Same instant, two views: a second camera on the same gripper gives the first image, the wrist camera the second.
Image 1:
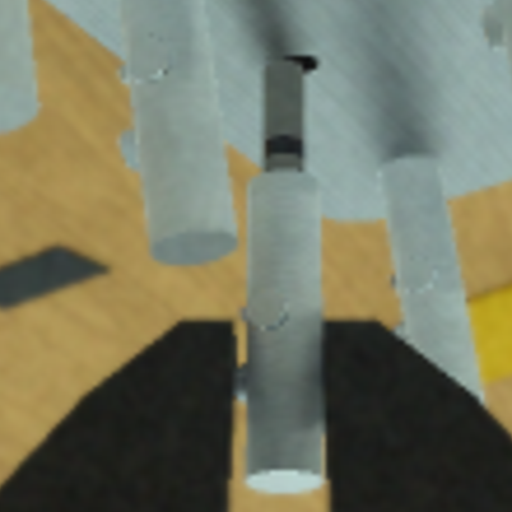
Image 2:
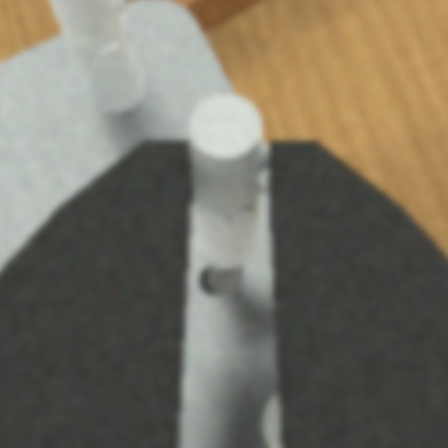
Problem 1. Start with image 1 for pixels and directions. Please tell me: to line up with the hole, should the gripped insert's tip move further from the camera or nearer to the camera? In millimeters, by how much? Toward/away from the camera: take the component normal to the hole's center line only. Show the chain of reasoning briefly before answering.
Image 1: tip at (284, 69), hole at (297, 65)
Image 2: tip at (226, 280), hole at (215, 280)
Let g be the gap along the axis, d the offset away from image 1's camera, and s the offset to the right in image 1
s ≈ -1.2 mm
In image 1 it looks 0.2 mm out along the axis: 0.89 g + 0.46 d = 0.2
In image 2 it looks -0.5 mm out along the axis: 0.4 g + 0.88 d + 0.24 s = -0.5
Solving: g = 0.5 mm, d = -0.4 mm
=> further, 0.4 mm
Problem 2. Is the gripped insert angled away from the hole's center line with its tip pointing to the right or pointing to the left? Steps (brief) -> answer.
Tip at (284, 69)
30 mm back along its center line: (284, 397)
If it were straight, that would be at (336, 395)
The difference has a component of 51.0 px to the left
At about 12.34 px/mm, that's 51.0 / 12.34 = 4.1 mm
Its rear end leans asin(4.1 / 30) = 8° that way, so its tip points to the right
=> right
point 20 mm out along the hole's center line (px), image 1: (332, 277)
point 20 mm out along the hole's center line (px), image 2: (185, 202)
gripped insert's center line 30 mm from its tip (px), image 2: (225, 160)
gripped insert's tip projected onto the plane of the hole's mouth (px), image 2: (226, 281)
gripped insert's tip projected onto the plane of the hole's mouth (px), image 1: (283, 65)
